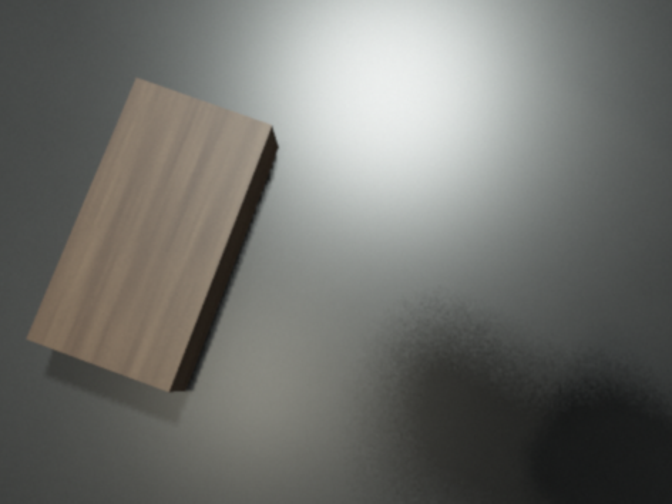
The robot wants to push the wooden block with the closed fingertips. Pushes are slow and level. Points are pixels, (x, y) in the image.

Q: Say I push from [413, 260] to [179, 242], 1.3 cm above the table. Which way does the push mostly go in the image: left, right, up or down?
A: left

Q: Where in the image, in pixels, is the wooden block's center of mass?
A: [161, 236]

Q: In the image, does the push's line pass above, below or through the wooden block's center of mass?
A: Through it

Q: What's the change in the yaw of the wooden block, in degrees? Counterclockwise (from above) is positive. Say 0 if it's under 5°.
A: 0
